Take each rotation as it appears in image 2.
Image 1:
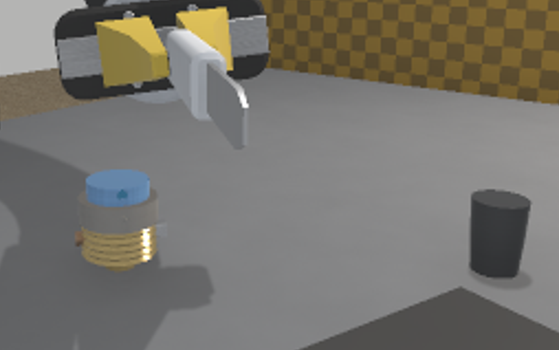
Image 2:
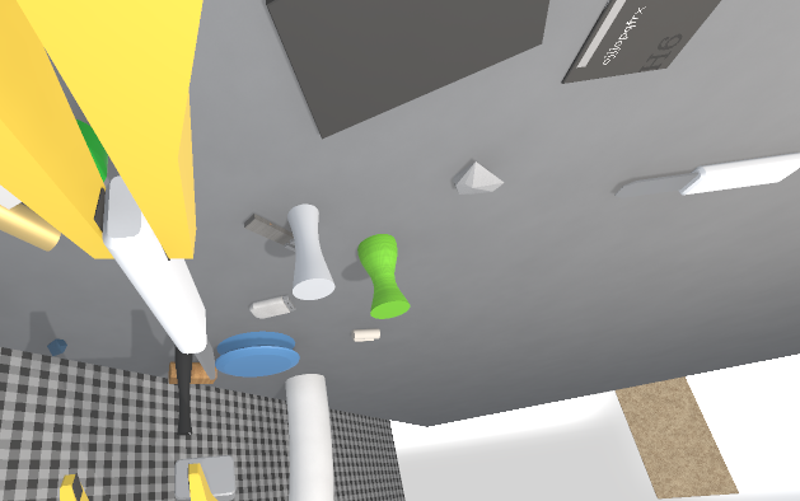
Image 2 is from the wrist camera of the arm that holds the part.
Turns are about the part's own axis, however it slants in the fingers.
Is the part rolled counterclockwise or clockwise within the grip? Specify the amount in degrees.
counterclockwise, 5.8°
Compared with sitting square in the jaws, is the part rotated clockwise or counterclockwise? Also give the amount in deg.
counterclockwise, 5.8°
